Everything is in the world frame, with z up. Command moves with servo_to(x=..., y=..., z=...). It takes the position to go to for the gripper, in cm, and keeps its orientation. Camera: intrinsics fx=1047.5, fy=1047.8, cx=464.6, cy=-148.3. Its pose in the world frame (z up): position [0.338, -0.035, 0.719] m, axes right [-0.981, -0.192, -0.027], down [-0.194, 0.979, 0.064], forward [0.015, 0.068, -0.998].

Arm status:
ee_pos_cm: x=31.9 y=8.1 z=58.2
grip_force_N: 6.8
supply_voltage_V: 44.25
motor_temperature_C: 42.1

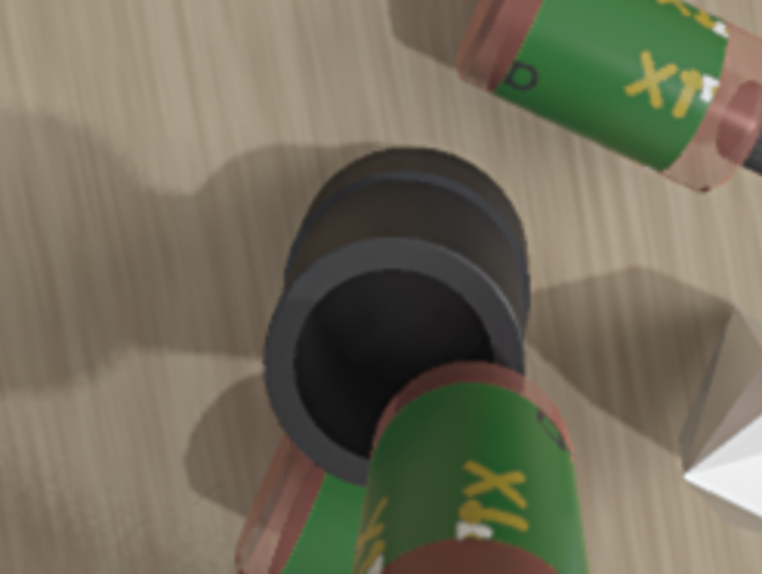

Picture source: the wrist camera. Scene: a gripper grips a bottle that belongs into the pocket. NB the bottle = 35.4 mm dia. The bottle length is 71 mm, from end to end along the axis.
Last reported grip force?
6.8 N

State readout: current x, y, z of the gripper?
x=31.9 y=8.1 z=58.2
